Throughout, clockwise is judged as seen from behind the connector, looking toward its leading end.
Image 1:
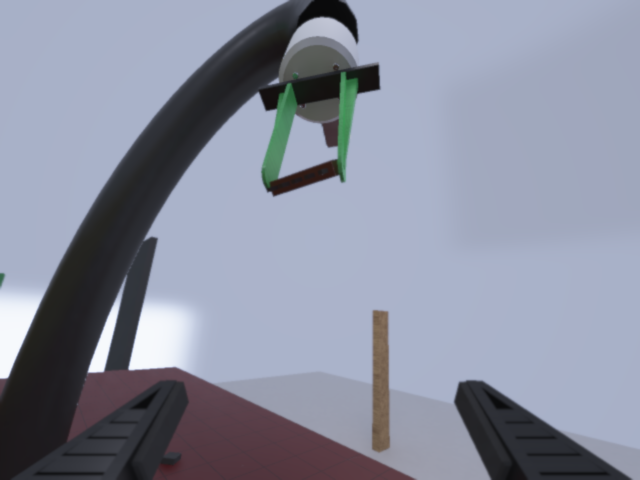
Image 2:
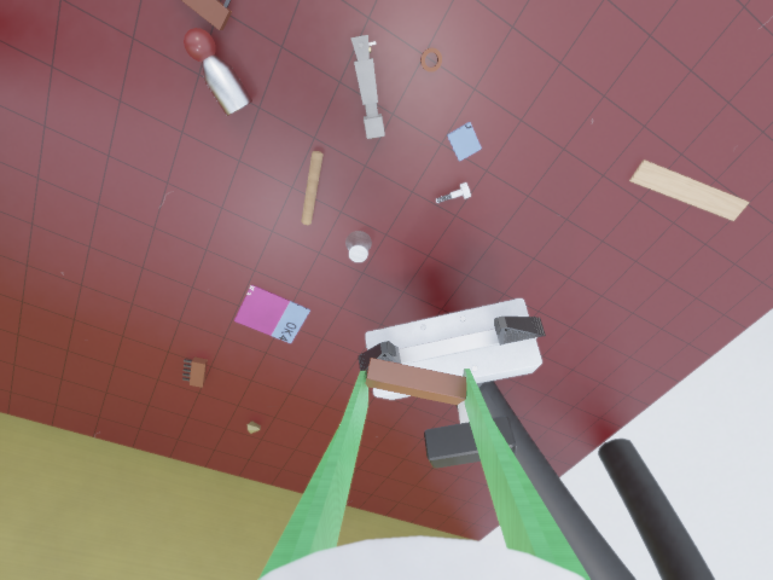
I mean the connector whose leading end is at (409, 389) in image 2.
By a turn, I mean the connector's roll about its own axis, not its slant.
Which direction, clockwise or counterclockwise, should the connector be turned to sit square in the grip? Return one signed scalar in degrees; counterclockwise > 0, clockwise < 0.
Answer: 11
